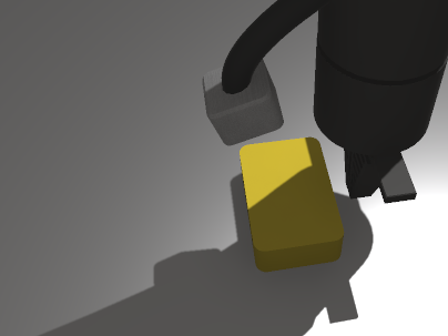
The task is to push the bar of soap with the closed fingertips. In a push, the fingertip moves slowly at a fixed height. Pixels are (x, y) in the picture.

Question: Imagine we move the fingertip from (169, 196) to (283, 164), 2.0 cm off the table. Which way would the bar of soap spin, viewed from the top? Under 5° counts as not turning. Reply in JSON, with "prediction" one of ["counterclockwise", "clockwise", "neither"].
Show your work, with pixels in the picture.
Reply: In the picture, it goes mostly right.
The center of mass is at (289, 201). Projected to the push's height, it's at (289, 194).
The push's line passes above the center of mass.
Pushing right, above the center of mass, turns it clockwise.
Answer: {"prediction": "clockwise"}
